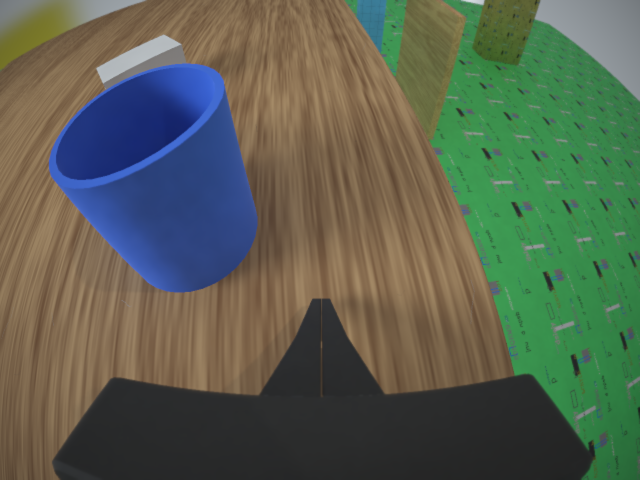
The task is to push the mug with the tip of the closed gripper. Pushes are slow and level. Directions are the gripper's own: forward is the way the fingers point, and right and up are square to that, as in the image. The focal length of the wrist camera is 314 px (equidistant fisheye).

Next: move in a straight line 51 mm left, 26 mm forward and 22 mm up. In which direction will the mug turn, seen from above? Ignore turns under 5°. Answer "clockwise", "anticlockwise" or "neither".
neither
